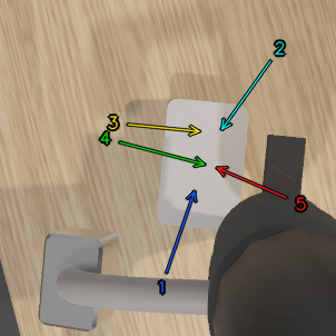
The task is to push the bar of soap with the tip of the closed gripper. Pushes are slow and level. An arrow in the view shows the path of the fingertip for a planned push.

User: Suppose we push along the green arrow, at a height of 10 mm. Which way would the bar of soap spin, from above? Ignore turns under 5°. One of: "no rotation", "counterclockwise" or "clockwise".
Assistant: no rotation
